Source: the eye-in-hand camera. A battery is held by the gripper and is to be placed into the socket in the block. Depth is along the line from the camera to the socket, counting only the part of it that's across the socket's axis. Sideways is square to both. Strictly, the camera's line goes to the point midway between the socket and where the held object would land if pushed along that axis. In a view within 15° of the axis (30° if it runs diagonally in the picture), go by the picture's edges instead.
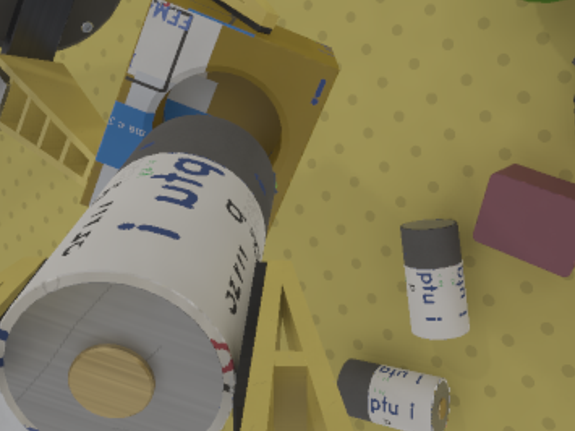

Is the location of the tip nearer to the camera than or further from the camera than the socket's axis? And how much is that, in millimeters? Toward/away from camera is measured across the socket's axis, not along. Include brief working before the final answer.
Tip at [202, 182], socket at [216, 137]
Gap along the axis ≈ 23.7 mm
Pushed straight in, it lands at [215, 149]
Its miss has a component of 11.2 px further from the camera
Scale that way ≈ 3.6 px/mm
Offset = 11.2 / 3.6 = 3.1 mm
Final answer: Further, 3.1 mm
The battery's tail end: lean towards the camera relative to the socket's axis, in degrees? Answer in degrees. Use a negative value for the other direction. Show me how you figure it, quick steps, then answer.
Tip at [202, 182]
50 mm back along its center line: [137, 325]
If it were straight, that would be at [155, 307]
The difference has a component of 23.0 px further from the camera
At about 5.87 px/mm, that's 23.0 / 5.87 = 3.9 mm
Its tail end leans asin(3.9 / 50) = 4° that way, so its tip points nearer to the camera
Final answer: -4
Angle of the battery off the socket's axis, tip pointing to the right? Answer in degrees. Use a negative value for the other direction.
2
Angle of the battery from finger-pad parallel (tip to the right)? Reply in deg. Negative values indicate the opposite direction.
2
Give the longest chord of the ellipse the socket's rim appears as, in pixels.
132 px
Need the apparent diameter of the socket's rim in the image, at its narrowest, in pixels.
124 px
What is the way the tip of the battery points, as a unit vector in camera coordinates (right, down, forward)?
[0.05, -0.31, 0.95]
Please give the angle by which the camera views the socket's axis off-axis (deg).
19°
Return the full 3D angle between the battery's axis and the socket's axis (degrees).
5°
